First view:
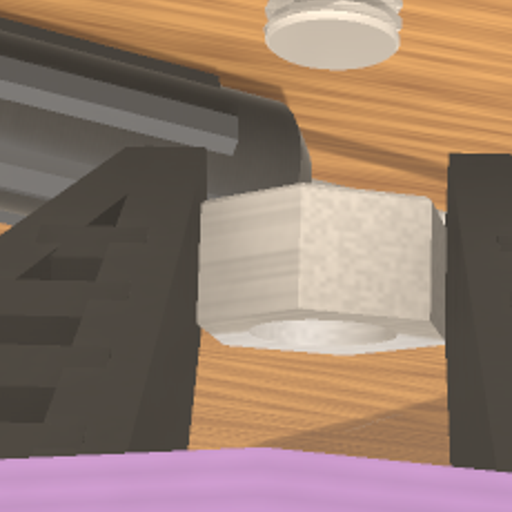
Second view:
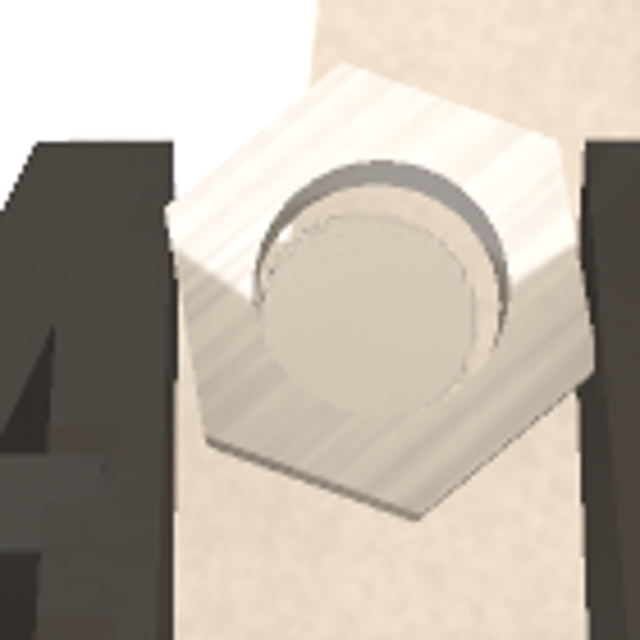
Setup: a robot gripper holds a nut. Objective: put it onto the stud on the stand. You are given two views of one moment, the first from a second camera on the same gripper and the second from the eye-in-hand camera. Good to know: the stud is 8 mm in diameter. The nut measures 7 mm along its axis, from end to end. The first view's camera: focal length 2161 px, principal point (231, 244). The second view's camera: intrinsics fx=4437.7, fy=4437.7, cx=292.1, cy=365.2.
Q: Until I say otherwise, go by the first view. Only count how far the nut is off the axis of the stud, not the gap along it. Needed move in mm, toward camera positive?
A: 0.6 mm
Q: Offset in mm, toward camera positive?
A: -0.6 mm
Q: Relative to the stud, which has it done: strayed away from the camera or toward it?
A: away
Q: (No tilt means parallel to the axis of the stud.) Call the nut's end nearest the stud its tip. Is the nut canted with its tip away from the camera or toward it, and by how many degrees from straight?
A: Tip toward the camera, 5.7°
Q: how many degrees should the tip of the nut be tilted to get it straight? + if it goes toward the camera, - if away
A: -5.7°
